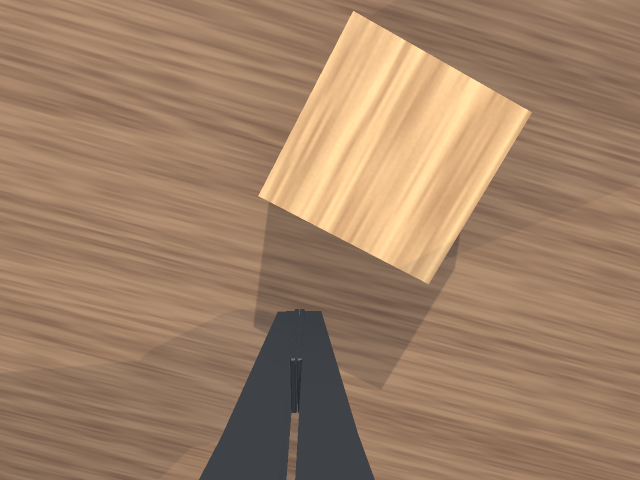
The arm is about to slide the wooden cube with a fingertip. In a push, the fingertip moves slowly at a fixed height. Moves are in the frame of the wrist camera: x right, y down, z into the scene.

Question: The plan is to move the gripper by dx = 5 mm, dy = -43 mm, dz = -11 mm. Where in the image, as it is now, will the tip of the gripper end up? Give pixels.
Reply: (320, 162)

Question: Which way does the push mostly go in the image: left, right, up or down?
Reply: up

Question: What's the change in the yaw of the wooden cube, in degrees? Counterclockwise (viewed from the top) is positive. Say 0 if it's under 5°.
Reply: -24

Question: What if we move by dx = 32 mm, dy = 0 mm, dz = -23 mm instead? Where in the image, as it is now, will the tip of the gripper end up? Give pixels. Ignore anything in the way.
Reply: (438, 347)
